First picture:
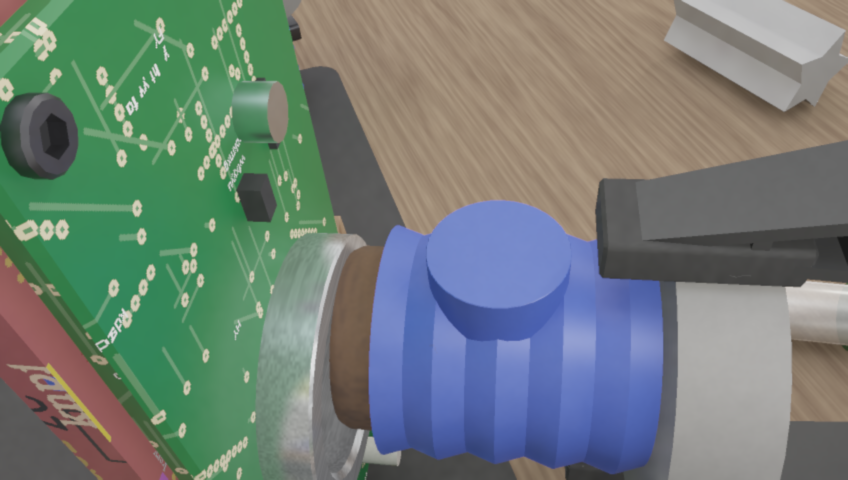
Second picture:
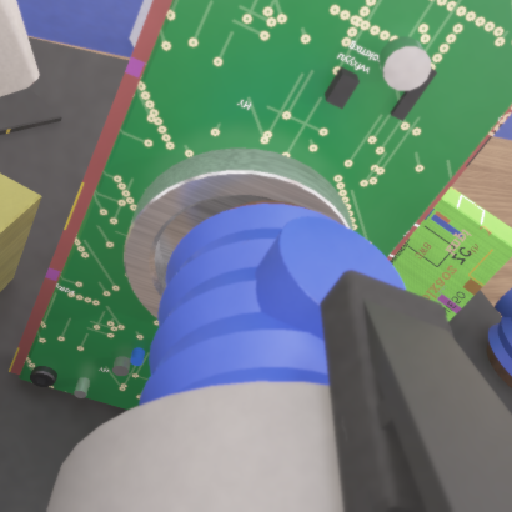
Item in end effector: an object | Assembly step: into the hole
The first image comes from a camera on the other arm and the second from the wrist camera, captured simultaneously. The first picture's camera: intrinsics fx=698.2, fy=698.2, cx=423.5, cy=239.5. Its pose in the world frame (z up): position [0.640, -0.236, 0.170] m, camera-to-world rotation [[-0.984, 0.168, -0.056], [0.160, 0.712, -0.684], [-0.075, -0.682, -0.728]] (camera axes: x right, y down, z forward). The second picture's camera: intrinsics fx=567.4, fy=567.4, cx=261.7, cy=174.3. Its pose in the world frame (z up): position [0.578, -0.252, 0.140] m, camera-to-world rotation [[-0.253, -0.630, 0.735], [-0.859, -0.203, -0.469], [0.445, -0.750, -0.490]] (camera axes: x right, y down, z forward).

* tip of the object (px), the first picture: (352, 335)
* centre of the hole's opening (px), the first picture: (351, 368)
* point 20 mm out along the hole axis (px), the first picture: (467, 376)
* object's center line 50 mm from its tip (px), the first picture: (656, 353)
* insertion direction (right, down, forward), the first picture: [-0.99, -0.04, 0.14]
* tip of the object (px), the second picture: (268, 261)
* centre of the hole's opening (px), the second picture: (241, 269)
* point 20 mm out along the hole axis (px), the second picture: (237, 351)
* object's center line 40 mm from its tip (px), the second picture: (271, 459)
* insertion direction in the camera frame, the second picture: [0.00, -0.55, 0.84]
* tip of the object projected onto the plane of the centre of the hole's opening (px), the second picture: (268, 260)
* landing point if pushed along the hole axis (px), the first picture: (352, 335)
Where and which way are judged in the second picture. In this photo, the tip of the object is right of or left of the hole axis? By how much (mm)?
right, 5.4 mm
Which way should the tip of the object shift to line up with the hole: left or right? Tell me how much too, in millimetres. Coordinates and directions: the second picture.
left, 5.4 mm
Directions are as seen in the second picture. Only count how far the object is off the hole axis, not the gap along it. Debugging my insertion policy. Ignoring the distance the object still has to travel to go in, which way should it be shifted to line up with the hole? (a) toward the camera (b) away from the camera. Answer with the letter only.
b
